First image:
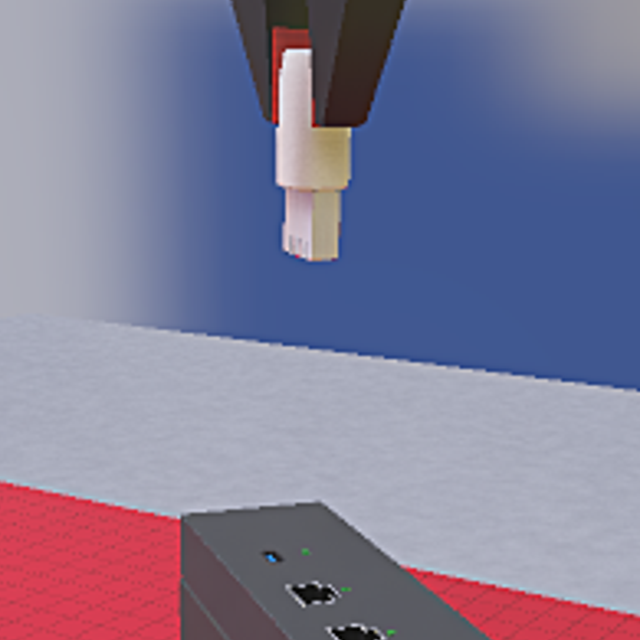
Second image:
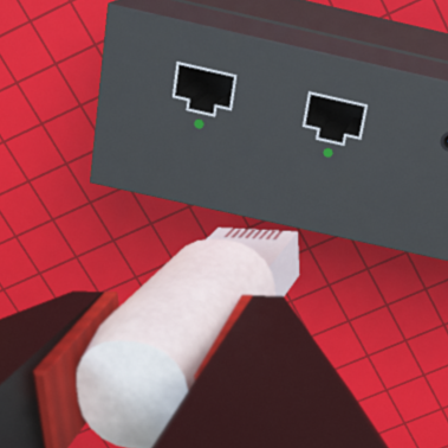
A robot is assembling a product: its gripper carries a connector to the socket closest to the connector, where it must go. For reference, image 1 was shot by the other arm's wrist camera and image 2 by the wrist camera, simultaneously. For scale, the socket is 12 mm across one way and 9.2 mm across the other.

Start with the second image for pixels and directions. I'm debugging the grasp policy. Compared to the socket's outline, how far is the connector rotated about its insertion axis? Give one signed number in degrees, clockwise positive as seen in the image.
-12°
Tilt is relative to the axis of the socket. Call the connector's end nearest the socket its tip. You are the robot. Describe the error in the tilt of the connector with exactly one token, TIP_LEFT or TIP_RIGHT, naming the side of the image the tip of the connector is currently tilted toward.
TIP_RIGHT
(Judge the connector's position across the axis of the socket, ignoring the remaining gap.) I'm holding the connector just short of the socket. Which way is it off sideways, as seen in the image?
Right.
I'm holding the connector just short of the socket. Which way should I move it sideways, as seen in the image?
Left.
